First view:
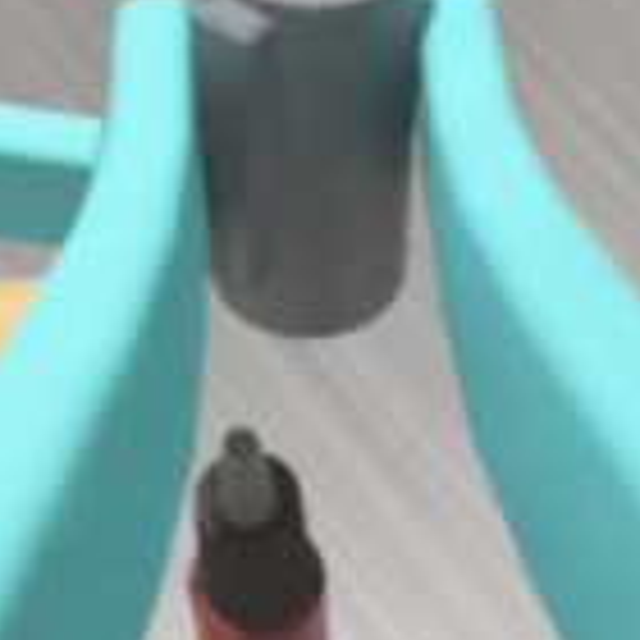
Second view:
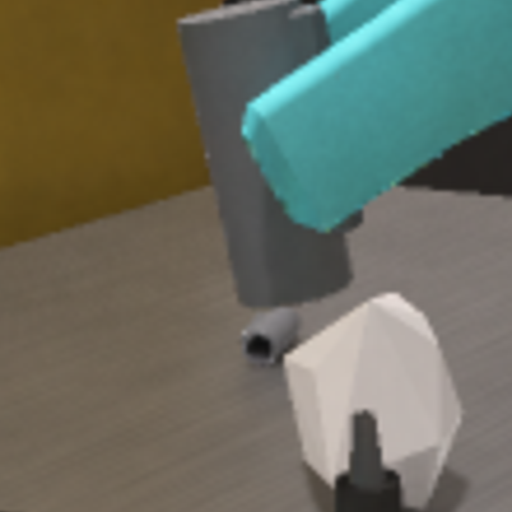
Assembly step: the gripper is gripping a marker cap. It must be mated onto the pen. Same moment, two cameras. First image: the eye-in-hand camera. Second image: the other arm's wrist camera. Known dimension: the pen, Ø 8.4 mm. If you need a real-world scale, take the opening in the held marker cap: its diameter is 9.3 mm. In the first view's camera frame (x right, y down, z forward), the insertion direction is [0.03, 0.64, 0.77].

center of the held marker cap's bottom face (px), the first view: (307, 262)
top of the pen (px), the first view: (241, 443)
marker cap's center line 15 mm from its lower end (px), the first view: (310, 106)
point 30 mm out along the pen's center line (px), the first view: (212, 195)
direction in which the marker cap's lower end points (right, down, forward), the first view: [-0.02, 0.73, 0.68]
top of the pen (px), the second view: (363, 414)
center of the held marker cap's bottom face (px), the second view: (296, 291)
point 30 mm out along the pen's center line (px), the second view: (348, 143)
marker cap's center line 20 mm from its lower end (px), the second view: (258, 109)
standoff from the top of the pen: 13.7 mm
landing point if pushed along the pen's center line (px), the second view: (304, 408)
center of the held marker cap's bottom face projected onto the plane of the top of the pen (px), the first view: (315, 370)

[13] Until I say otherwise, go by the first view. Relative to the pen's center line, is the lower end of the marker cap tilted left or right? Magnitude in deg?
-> left, 4 degrees

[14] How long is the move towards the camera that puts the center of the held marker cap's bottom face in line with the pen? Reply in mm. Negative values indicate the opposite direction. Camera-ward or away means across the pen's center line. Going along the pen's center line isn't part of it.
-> 5.0

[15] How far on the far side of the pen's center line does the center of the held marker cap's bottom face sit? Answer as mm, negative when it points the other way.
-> 5.0

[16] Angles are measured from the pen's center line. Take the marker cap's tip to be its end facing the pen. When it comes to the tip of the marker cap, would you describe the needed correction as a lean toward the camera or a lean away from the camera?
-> Away

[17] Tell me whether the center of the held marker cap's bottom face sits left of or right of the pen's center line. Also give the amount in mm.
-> right, 5.5 mm

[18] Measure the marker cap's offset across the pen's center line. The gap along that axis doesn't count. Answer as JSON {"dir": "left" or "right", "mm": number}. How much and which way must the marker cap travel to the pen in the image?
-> {"dir": "left", "mm": 5.5}

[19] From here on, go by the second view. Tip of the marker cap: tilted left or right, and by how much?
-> Right by 8°
